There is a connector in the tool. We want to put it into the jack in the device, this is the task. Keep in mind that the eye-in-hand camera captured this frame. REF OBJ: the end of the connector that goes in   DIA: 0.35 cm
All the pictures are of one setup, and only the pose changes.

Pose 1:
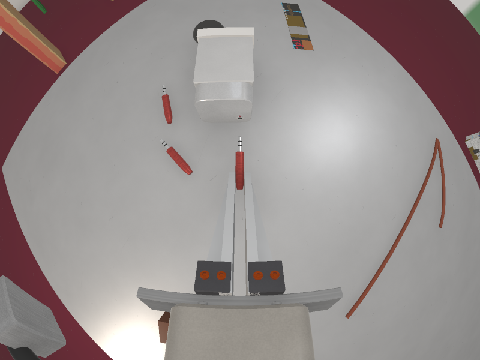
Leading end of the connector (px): [239, 136]
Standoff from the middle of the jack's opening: 18 mm

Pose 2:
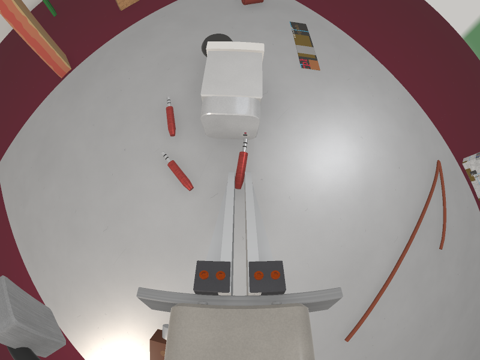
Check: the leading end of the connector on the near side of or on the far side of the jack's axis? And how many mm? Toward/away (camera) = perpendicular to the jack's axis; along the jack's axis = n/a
Far side, 4 mm
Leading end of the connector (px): [246, 138]
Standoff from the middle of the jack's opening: 2 mm

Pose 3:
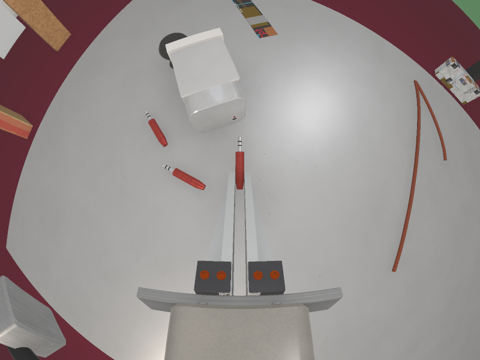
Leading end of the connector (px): [239, 136]
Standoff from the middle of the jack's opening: 17 mm
